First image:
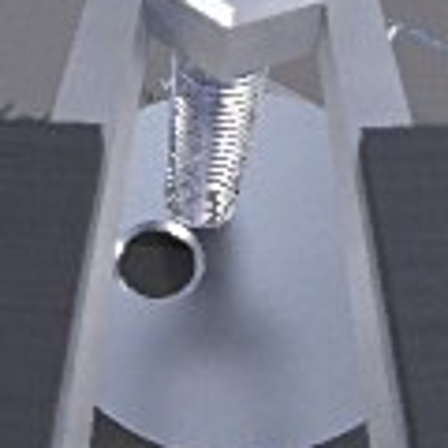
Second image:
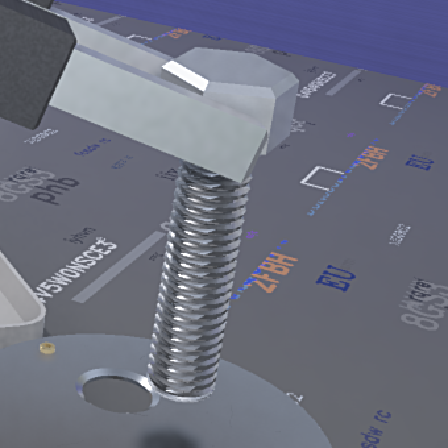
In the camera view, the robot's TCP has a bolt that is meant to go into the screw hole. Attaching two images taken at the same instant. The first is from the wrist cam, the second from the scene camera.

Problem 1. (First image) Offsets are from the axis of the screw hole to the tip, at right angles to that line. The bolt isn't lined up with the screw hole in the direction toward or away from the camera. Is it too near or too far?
Too far
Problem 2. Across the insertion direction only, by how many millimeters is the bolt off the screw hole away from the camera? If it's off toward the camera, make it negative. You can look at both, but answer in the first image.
+14.3 mm
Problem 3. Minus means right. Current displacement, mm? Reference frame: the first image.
-11.8 mm
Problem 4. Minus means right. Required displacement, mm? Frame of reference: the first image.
11.8 mm
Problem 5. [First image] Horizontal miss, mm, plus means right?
11.8 mm
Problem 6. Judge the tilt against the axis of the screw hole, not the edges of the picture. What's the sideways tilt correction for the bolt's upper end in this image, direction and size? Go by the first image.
Left, 3°
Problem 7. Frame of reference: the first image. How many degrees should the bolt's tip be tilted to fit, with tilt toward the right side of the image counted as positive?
3°
